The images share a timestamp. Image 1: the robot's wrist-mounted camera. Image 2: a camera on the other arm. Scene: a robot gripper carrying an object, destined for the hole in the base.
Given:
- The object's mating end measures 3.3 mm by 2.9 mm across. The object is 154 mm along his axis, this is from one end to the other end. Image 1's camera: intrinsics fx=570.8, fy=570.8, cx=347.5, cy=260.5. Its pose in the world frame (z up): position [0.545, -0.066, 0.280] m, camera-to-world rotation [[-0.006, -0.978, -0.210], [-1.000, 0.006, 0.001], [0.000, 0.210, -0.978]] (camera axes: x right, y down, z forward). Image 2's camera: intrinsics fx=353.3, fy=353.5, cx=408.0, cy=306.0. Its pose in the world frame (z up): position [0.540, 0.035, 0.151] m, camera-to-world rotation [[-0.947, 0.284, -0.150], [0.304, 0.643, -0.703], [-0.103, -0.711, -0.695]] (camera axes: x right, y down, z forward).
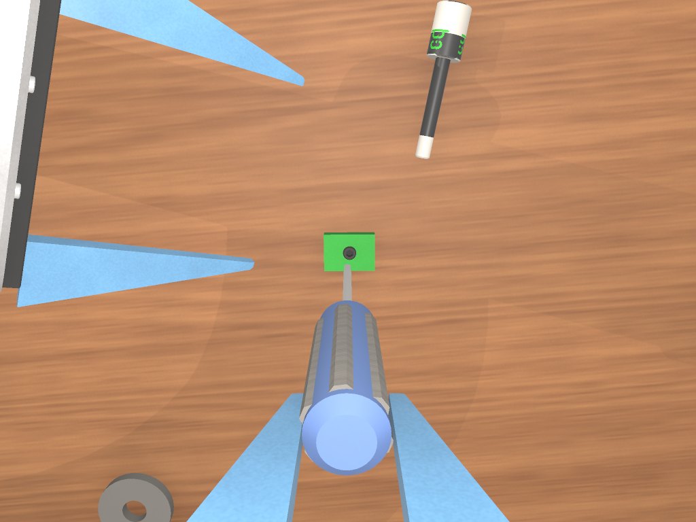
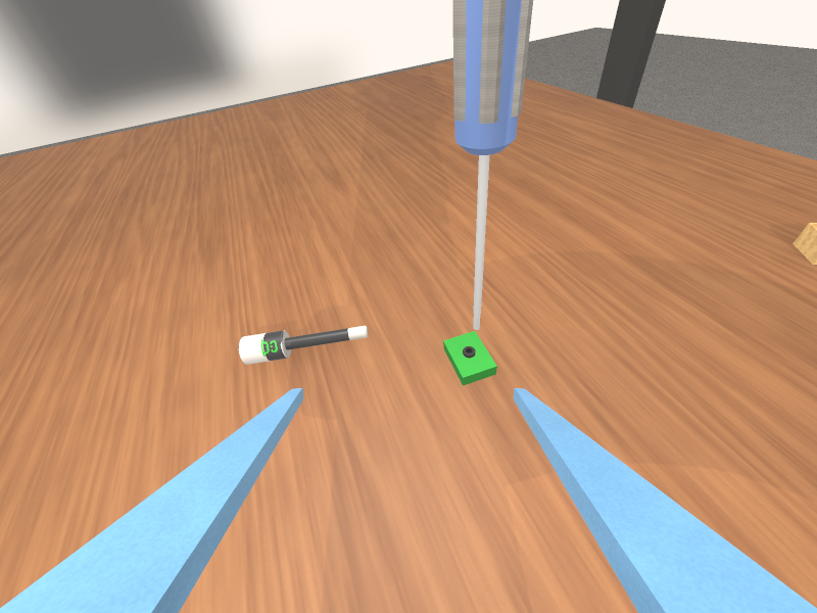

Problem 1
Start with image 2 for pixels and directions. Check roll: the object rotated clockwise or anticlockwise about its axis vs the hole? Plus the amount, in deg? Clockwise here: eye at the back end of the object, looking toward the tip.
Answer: Can't tell exactly from this view: somewhere between 11° clockwise and 24° anticlockwise. I'd look again from closer, or from another side.
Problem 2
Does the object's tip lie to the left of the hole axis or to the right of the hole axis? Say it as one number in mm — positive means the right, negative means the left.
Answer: 3.1
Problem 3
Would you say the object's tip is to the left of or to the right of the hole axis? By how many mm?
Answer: right, 3.1 mm
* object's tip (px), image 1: [347, 267]
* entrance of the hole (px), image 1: [349, 253]
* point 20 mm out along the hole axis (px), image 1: [349, 262]
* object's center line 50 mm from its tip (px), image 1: [347, 296]
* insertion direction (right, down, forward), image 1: [0.00, -0.21, 0.98]
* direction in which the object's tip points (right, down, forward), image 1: [0.00, -0.21, 0.98]
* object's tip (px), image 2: [476, 327]
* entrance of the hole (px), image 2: [469, 350]
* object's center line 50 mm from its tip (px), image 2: [480, 237]
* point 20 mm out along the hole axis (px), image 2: [469, 323]
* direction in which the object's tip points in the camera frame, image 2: [0.10, 0.71, 0.70]
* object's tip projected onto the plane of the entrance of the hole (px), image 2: [475, 350]
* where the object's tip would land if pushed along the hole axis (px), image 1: [347, 259]
